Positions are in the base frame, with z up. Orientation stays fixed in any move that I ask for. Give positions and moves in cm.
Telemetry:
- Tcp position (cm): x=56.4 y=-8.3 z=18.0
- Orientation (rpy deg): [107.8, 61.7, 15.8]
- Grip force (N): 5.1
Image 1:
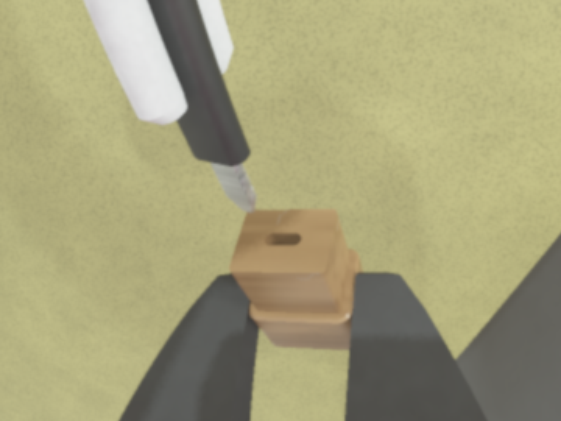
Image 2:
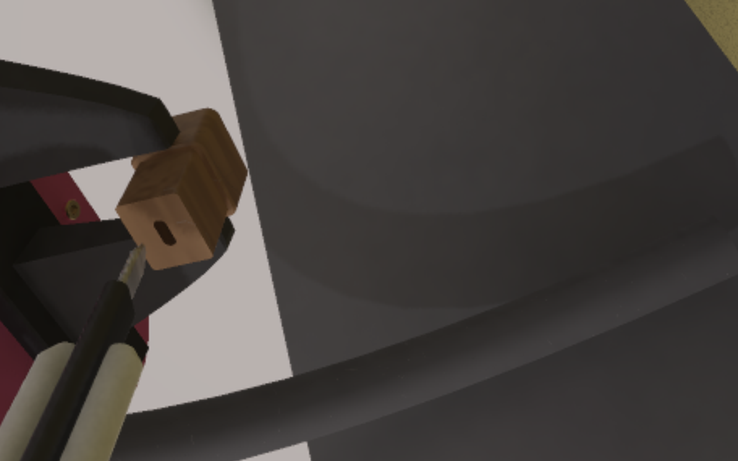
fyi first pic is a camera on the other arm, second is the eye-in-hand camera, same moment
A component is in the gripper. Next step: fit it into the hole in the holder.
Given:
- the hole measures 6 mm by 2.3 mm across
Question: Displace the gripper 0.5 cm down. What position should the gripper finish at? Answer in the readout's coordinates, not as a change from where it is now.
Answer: x=56.4 y=-8.3 z=17.5
